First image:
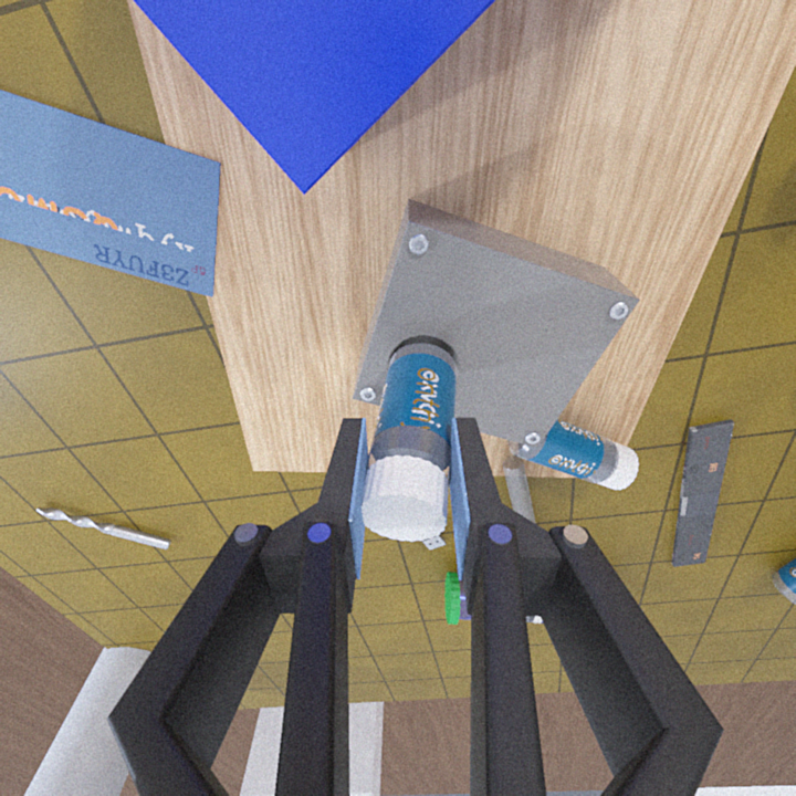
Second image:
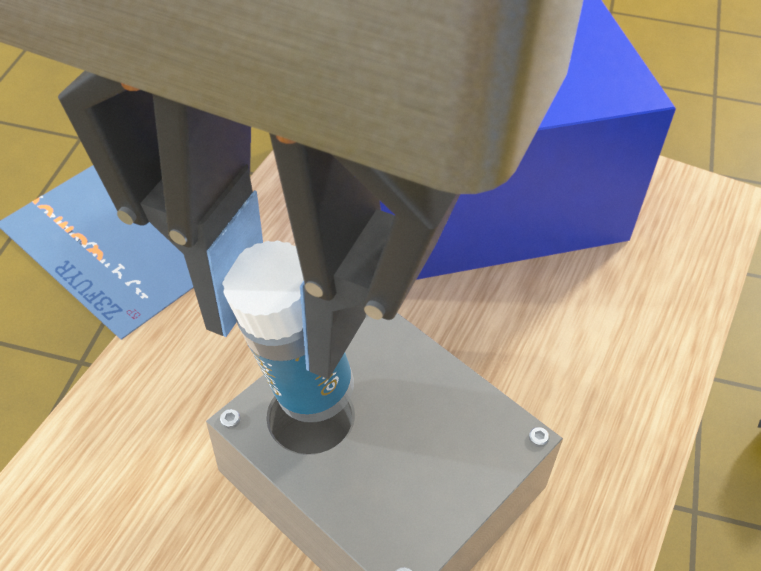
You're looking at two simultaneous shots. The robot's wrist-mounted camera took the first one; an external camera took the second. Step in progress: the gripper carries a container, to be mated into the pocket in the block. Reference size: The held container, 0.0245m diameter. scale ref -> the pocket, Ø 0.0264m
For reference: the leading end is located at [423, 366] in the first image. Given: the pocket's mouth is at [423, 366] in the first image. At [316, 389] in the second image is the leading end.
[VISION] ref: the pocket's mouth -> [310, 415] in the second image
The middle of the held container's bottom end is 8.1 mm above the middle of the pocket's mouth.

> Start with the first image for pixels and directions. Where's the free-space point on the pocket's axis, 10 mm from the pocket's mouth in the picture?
[423, 381]

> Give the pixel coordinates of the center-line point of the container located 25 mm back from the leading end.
[416, 416]

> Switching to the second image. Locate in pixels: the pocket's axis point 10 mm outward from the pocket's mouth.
[309, 398]

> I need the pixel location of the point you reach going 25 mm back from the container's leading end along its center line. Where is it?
[298, 349]

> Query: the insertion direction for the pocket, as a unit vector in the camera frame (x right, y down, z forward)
[-0.02, 0.63, 0.78]

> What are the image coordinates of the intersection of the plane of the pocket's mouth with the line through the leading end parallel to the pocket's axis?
[317, 402]

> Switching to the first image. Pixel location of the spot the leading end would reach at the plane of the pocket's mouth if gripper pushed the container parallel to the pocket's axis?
[422, 355]

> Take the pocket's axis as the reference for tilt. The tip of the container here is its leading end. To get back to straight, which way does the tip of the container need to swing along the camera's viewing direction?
Away from the camera

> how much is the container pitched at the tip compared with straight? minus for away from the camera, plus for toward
+8°

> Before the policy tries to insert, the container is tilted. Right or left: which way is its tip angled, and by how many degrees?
Right, 7 degrees

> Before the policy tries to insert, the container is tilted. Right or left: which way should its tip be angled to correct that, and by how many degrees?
Left, 7 degrees

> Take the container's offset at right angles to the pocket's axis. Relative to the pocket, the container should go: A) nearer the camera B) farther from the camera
B
